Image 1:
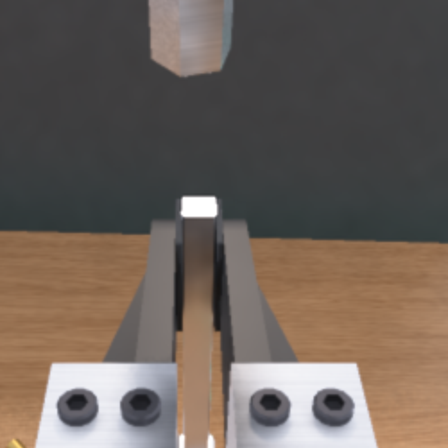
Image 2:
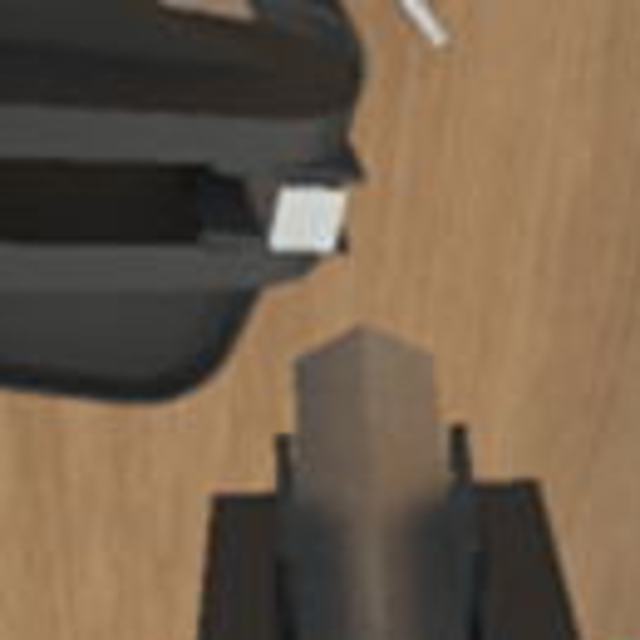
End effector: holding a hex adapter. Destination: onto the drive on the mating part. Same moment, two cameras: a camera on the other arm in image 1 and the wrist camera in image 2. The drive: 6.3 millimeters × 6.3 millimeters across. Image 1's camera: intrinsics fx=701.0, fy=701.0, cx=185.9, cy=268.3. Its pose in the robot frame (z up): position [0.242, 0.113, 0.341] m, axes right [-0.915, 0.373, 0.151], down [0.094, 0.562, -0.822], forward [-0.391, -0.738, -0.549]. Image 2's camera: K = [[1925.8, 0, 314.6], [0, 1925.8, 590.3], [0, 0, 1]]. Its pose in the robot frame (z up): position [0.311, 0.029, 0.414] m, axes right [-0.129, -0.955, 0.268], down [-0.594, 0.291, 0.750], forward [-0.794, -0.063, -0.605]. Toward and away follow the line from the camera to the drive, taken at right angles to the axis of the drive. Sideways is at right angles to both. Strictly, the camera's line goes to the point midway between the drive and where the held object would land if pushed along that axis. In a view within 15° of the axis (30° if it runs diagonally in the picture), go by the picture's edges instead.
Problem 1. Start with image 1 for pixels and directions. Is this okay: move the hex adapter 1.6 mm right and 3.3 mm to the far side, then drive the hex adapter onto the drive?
Not yet. Tilt the hex adapter's back end 13.3° to the far side, pivoting on its leading end. Roll it 14.2° clockwise, as seen from its back end. Then make that move, and guide it straight on.
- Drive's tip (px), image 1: (198, 206)
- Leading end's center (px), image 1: (191, 54)
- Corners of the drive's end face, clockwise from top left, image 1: (182, 197), (215, 197), (216, 215), (182, 215)
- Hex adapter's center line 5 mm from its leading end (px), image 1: (191, 26)
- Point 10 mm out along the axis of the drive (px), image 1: (199, 160)
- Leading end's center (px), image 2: (364, 388)
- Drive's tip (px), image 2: (308, 219)
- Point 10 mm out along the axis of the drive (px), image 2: (334, 275)
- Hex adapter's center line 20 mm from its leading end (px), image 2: (374, 536)
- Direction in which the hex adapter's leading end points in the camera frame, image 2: [-0.02, -0.63, 0.78]
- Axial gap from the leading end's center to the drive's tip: 30.8 mm
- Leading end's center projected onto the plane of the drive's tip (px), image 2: (278, 202)
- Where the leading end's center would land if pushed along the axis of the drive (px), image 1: (190, 215)
